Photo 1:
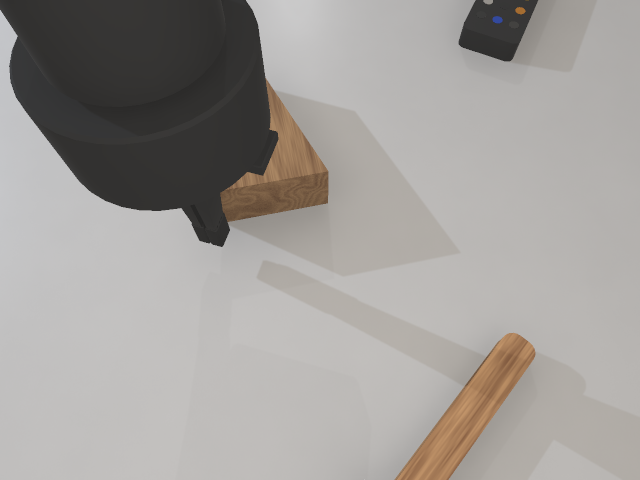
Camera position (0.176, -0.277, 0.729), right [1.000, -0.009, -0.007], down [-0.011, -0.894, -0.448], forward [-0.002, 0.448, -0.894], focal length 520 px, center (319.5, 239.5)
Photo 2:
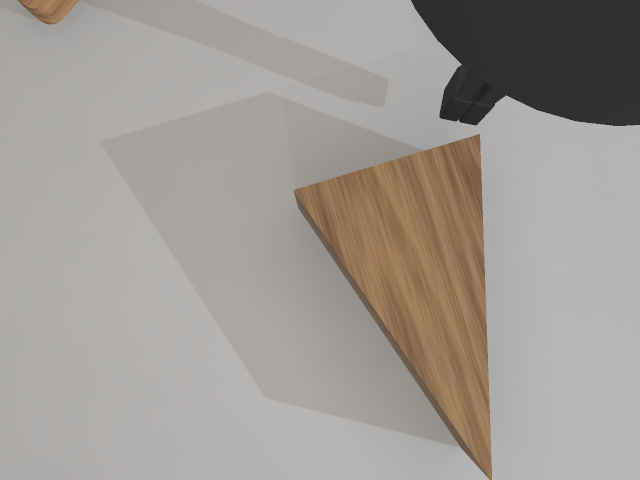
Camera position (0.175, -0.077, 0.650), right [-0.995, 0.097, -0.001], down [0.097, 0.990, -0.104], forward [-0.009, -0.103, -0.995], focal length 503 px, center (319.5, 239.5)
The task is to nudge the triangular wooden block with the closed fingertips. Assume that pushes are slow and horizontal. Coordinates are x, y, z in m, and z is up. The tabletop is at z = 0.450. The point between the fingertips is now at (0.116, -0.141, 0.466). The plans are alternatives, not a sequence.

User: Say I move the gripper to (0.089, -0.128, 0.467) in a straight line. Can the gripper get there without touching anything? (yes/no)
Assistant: yes

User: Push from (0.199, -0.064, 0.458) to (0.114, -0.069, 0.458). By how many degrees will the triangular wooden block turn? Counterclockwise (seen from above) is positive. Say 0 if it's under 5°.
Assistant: 48

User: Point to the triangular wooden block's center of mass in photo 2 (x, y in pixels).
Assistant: (411, 266)

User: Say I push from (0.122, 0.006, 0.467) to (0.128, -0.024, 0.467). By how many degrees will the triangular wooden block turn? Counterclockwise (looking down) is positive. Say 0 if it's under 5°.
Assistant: 0

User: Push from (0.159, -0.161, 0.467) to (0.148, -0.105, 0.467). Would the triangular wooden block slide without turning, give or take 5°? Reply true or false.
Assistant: true

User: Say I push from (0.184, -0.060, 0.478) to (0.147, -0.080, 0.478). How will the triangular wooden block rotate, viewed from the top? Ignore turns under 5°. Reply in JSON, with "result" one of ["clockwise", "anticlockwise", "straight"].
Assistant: {"result": "straight"}

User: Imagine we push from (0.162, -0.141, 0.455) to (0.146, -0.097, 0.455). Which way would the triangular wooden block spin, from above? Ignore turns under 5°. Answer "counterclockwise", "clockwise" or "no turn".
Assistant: no turn

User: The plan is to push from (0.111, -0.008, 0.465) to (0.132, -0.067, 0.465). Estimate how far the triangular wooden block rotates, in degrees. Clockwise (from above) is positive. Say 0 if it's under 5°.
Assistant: 16

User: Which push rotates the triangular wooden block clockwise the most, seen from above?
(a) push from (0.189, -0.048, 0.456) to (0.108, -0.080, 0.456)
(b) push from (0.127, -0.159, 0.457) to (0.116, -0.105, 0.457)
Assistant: (b)

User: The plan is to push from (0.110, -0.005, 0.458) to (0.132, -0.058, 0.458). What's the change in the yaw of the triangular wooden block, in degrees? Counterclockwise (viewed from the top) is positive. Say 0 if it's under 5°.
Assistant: -18

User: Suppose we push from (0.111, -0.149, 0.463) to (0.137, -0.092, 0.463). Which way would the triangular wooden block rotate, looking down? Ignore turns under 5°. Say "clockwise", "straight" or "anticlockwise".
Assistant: clockwise

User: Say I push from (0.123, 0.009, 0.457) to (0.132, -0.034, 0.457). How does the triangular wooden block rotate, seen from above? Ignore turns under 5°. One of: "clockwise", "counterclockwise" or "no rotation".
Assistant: no rotation
